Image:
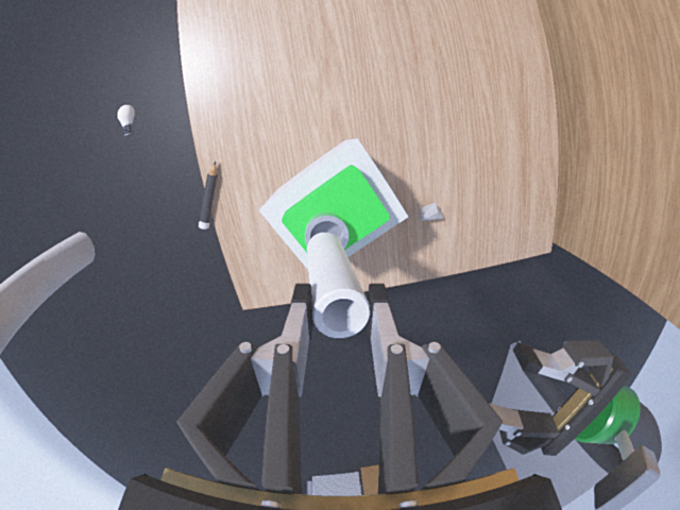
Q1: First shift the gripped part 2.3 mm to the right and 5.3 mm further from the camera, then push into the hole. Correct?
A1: No. That move goes the wrong way. Swing the gripped part's tail end 4 degrees to the left and 3 degrees further from the camera, pivoting on its tip. Shift the gripped part 2.3 mm to the right and 5.3 mm nearer to the camera. Then slide it straight in.
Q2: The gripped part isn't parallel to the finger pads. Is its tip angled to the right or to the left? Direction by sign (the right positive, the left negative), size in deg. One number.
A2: -8
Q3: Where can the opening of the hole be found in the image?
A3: (326, 237)
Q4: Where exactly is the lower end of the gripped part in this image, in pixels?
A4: (324, 249)
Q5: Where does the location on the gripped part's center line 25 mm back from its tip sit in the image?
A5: (327, 259)
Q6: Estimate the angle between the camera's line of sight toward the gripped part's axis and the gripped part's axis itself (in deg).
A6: 19
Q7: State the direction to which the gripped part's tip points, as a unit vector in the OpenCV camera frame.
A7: [-0.13, -0.34, 0.93]
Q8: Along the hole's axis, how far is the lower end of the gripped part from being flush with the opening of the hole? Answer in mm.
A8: Can't tell exactly at this size: roughly 10 to 36 mm. A closer look would settle it.
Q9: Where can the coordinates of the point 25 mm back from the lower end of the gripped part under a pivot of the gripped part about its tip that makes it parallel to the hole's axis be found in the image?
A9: (325, 261)
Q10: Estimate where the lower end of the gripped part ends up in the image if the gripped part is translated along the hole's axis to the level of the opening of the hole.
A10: (324, 242)
